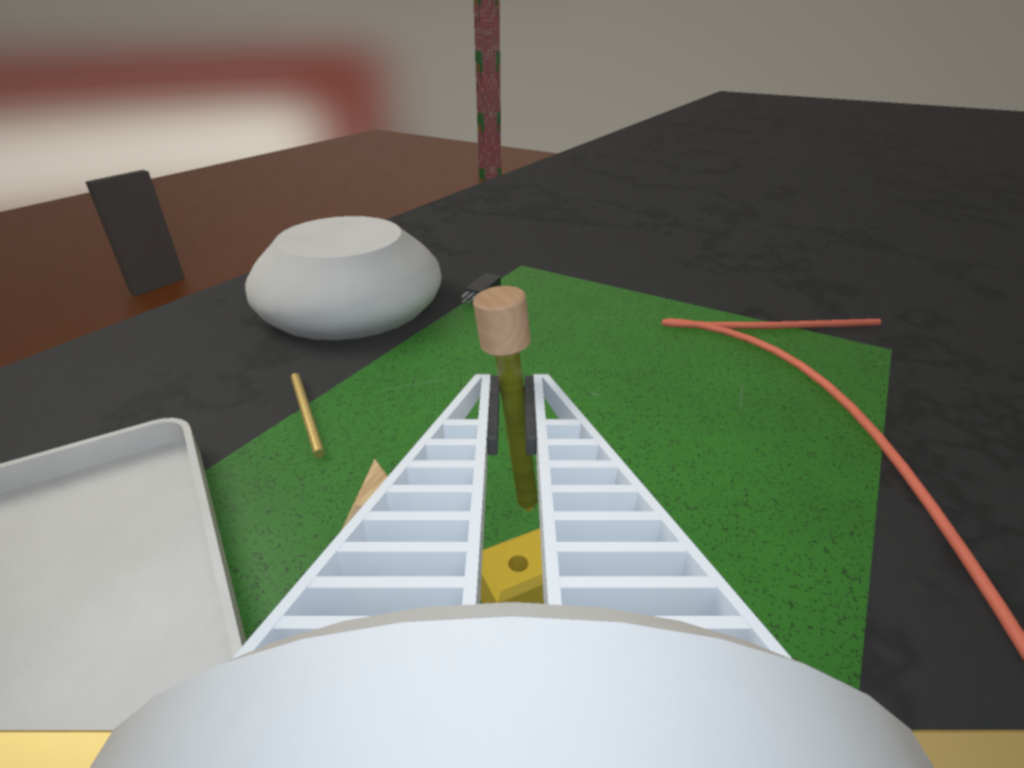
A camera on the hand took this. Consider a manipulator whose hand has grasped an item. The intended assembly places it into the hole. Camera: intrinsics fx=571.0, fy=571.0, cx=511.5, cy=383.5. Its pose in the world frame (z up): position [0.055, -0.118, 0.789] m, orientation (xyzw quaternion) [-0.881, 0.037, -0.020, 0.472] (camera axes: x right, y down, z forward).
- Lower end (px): (528, 509)
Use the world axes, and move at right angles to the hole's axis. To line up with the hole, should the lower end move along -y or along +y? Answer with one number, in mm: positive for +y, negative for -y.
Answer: -0.8
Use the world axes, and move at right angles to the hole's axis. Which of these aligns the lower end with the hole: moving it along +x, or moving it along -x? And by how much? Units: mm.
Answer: -x, 2.9 mm
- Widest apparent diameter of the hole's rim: 20 px
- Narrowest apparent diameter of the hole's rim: 17 px
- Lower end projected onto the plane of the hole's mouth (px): (527, 560)
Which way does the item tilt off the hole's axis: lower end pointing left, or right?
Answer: Right
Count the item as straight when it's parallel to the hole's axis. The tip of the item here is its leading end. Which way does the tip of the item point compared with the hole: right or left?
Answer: Right
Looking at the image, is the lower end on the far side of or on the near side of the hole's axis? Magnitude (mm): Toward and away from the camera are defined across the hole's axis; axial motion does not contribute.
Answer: Far side, 1.2 mm
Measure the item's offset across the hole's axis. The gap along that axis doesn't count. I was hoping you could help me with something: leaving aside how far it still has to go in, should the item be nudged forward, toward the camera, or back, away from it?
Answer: forward
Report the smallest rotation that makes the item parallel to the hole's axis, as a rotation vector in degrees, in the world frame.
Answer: [1, 7, 0]
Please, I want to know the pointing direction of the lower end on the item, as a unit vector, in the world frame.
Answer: [0.11, -0.01, -0.99]
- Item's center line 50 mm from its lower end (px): (507, 354)
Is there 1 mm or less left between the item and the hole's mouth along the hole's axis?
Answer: No
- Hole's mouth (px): (518, 563)
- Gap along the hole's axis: 21.3 mm
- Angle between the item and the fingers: 90.1 degrees
